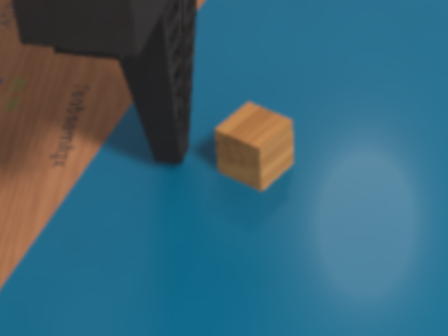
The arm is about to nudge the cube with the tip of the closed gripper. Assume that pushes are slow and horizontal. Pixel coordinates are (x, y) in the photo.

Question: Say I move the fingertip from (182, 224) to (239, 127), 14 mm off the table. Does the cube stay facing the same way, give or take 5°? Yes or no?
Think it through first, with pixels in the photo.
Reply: In the photo, it goes mostly up.
The center of mass is at (255, 146). Projected to the push's height, it's at (254, 140).
The push's line passes left of the center of mass.
Pushing up, left of the center of mass, turns it clockwise.
Answer: No
